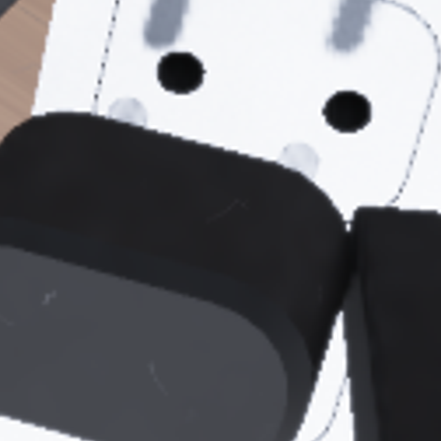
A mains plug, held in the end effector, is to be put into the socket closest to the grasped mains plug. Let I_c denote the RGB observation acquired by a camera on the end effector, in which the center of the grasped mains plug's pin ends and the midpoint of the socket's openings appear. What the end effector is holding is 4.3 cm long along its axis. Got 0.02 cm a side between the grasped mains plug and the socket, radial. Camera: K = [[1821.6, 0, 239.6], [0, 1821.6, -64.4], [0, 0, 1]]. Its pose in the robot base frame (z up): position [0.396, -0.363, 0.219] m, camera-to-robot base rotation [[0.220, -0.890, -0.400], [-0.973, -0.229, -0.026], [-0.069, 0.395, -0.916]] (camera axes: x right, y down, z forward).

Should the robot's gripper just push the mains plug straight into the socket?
No. Swing the mains plug's tail end 9.1° right, pivoting on its tip. Twist it 3.3° clockwise, as seen from its tail end. Shift the mains plug 5 mm right and 2 mm towards the camera. Then slide it straight in.
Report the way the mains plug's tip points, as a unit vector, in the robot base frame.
[-0.01, -0.16, -0.99]
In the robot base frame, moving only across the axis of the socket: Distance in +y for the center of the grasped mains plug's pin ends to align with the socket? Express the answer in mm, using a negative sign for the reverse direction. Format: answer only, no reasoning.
-4
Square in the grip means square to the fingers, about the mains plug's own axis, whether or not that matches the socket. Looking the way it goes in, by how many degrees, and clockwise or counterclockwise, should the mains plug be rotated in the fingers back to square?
It should be rotated 3.7° counterclockwise back to square.
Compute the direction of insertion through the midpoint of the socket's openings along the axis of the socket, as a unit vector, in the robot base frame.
[0.00, 0.00, -1.00]
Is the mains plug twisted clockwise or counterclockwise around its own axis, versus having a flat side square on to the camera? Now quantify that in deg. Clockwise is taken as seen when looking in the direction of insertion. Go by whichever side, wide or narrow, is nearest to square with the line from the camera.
Counterclockwise, 15.0°
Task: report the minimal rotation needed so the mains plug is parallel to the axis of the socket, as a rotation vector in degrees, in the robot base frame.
[9, 0, 0]
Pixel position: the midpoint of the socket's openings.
[264, 92]
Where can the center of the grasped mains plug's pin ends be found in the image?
[214, 135]
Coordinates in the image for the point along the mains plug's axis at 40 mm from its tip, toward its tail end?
[107, 341]
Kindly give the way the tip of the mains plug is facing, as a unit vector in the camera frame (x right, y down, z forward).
[0.22, -0.35, 0.91]
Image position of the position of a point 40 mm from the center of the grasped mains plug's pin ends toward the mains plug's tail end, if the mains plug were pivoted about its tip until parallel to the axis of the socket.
[177, 362]
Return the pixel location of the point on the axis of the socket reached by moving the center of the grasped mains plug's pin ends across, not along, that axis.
[260, 125]
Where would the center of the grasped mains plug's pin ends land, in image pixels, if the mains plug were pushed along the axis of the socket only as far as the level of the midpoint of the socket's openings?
[220, 101]
